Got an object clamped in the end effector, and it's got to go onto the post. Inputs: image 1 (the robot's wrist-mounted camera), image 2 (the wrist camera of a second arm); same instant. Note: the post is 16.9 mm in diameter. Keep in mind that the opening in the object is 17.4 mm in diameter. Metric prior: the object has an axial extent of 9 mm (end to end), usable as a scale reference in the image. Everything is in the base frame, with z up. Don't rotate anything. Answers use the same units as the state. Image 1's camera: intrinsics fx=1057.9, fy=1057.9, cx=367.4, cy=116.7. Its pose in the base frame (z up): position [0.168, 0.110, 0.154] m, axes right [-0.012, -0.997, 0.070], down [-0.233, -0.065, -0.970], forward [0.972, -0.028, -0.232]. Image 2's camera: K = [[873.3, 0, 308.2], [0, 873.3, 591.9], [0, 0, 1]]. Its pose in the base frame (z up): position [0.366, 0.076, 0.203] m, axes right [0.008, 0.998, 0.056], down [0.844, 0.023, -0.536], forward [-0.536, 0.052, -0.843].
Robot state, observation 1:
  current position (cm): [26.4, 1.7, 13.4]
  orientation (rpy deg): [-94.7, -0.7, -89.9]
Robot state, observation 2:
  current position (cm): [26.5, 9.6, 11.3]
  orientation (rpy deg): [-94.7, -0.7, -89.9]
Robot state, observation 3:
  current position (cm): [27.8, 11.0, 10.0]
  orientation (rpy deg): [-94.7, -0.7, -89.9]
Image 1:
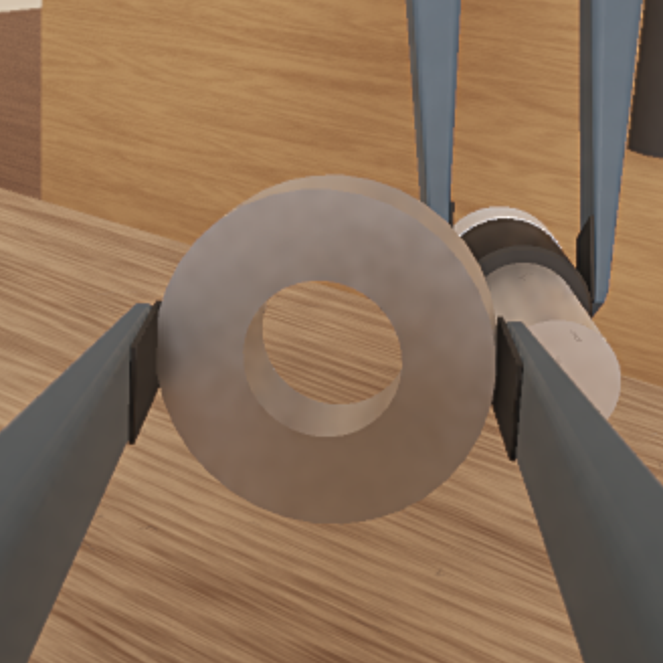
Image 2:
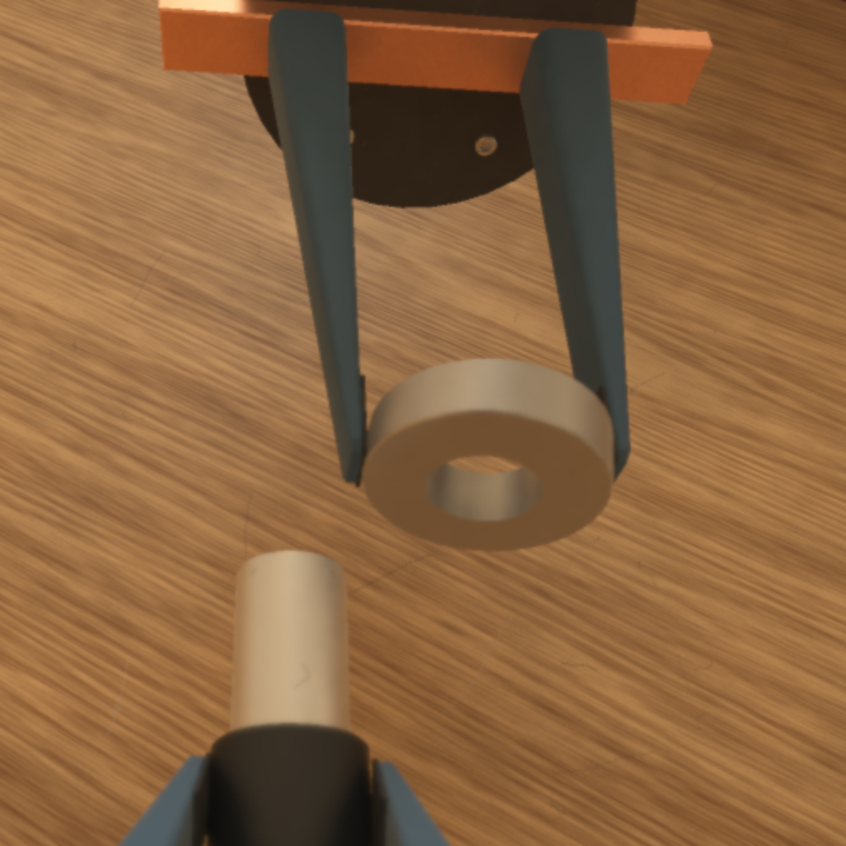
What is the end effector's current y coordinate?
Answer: 11.0 cm
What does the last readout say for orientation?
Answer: [-94.7, -0.7, -89.9]
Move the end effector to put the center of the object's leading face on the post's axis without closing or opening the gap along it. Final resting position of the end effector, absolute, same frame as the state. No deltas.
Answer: [27.7, 8.1, 9.1]
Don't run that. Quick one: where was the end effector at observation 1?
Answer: [26.4, 1.7, 13.4]
